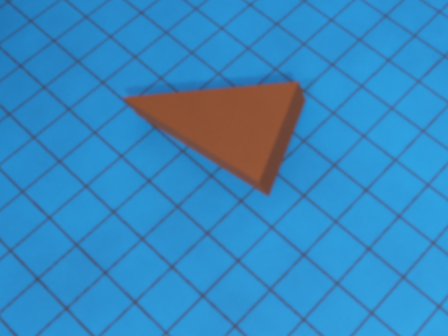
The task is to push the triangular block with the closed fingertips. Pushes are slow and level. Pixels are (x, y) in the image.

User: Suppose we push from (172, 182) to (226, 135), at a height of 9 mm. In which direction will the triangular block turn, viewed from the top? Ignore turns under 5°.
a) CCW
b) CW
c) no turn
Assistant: c
